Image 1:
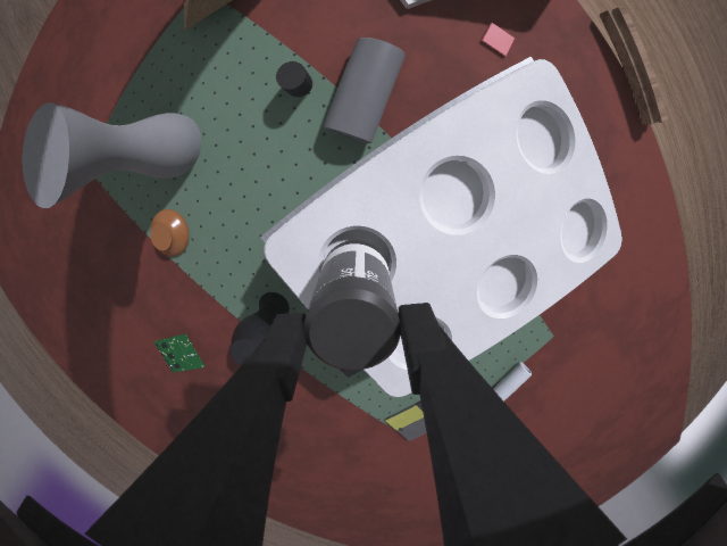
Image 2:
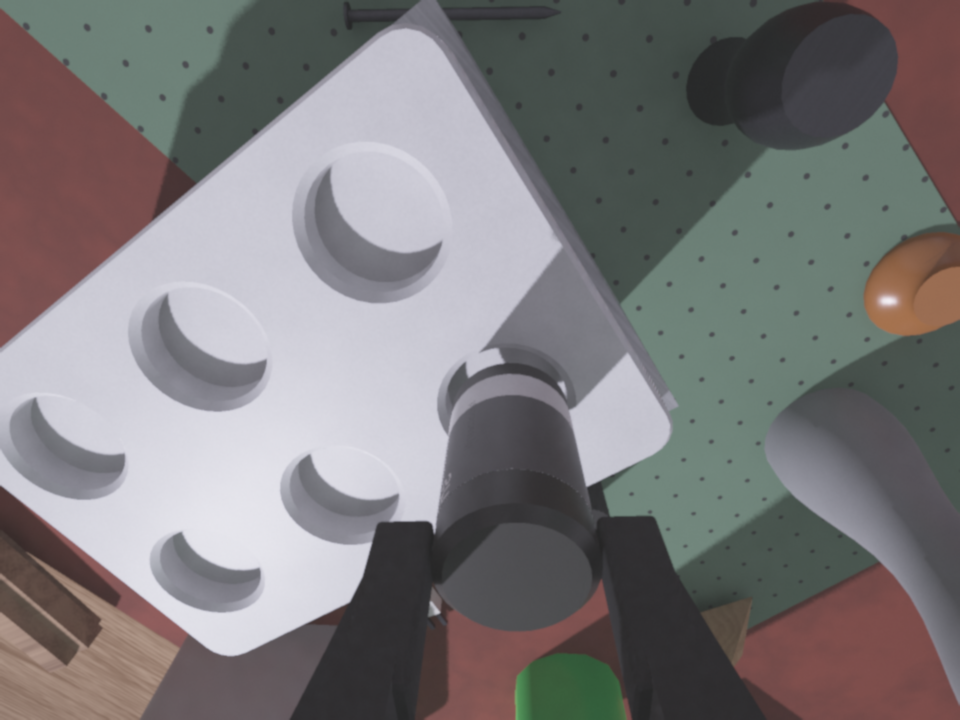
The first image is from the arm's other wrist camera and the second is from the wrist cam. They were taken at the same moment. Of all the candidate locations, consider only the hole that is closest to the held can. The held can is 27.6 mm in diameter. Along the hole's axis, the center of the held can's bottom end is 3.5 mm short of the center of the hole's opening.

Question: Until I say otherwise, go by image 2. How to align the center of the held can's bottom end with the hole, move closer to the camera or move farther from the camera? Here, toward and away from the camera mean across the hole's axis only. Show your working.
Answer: Image 2: leading end at (510, 410), hole at (506, 406)
Image 1: leading end at (355, 269), hole at (357, 264)
Let g be the gap along the axis, d the offset away from image 2's camera, and s the offset to the right in image 2
s ≈ 0.9 mm
In image 2 it looks 0.8 mm out along the axis: 0.51 g + 0.86 d - 0.01 s = 0.8
In image 1 it looks 2.4 mm out along the axis: 0.34 g - 0.93 d + 0.12 s = 2.4
Solving: g = 3.6 mm, d = -1.2 mm
Answer: Farther
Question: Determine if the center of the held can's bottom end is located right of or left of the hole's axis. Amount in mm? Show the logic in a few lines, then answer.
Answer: Leading end at (510, 410), hole at (506, 406)
Gap along the axis ≈ 3.5 mm
Pushed straight in, it lands at (509, 402)
Its miss has a component of 3.6 px right
Scale that way ≈ 4.04 px/mm
Offset = 3.6 / 4.04 = 0.9 mm
Answer: 0.9 mm right
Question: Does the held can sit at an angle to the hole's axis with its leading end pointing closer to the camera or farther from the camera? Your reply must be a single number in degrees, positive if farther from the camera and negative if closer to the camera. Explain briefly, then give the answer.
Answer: If it were straight, the held can would be seen about 31° from end-on
It's seen about 31° from end-on
Its tail end leans 31 - 31 = 0°
Answer: 0
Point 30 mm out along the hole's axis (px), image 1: (356, 294)
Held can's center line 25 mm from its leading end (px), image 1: (354, 295)
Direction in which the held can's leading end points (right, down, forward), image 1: [0.00, -0.37, 0.93]
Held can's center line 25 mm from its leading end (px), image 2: (512, 475)
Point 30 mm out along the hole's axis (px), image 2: (508, 484)
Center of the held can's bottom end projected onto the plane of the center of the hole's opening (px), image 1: (355, 266)
